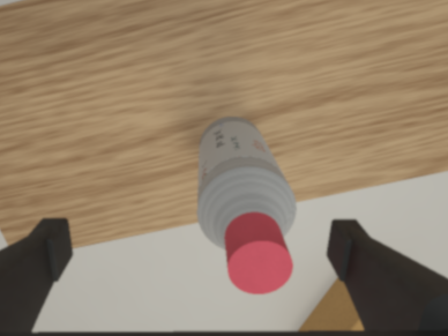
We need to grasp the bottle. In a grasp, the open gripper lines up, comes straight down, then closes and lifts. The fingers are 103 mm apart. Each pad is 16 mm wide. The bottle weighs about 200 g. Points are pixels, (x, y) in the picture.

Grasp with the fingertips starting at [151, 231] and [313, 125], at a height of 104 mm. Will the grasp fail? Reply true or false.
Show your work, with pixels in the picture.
Way in: clear.
The fingers overlap it by 13 mm from their tips.
They meet a corner or a slope.
That's too steep for friction to hold.
Answer: true
